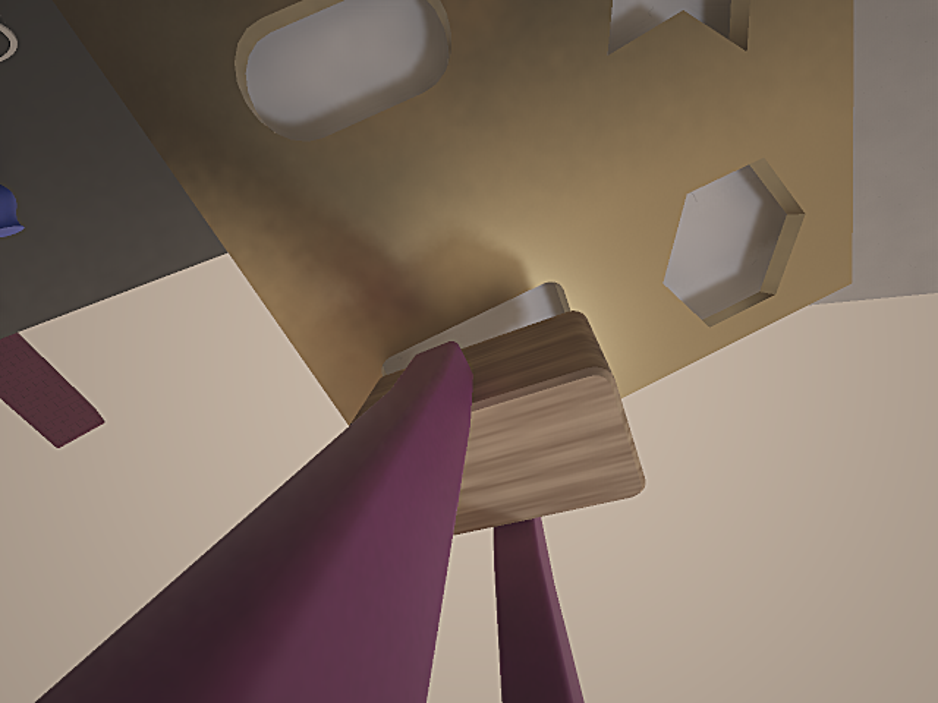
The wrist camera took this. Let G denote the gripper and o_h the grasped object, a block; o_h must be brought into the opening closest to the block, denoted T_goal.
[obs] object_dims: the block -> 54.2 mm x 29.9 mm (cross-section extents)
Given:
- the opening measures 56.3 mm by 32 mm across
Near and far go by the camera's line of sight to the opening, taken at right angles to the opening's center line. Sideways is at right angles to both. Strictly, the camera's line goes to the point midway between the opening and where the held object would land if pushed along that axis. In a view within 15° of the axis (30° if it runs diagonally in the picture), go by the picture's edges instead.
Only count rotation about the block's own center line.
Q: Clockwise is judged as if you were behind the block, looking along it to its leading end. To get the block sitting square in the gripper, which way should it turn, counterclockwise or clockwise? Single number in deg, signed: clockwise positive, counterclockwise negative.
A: 0
